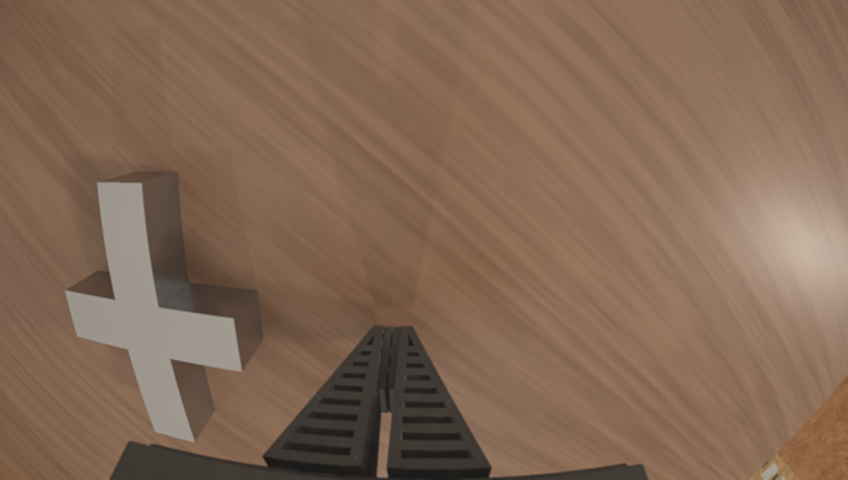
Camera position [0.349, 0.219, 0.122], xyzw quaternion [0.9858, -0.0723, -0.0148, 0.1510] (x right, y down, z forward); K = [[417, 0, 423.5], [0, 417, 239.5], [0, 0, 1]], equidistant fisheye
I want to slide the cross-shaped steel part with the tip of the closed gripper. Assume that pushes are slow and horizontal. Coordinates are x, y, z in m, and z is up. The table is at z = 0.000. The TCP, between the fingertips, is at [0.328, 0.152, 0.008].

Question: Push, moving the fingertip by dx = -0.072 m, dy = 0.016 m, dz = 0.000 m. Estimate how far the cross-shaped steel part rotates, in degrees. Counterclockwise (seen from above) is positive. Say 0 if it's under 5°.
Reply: 0

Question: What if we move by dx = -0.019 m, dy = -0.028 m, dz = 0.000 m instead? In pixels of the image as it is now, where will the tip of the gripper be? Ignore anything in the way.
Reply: [355, 408]

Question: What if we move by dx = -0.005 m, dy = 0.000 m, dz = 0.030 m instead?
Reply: [366, 398]

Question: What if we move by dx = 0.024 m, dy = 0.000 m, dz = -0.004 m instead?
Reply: [467, 324]
